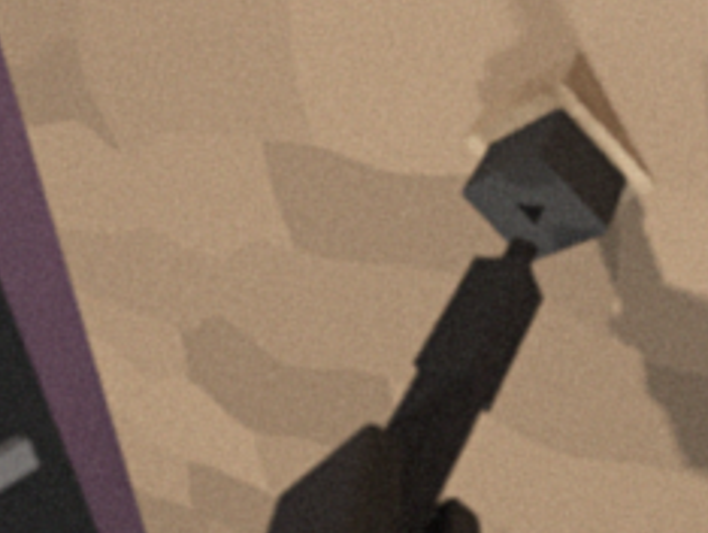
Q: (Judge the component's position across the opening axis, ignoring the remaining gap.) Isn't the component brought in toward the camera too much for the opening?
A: Yes
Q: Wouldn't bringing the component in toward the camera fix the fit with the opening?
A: No
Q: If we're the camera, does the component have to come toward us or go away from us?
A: away from us
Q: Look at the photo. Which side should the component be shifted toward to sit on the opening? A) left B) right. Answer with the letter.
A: A
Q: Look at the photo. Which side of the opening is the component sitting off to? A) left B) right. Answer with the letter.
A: B
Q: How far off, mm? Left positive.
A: -1 mm
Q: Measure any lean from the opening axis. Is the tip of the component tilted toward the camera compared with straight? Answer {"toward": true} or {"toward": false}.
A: {"toward": false}
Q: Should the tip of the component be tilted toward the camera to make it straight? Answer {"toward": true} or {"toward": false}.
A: {"toward": true}
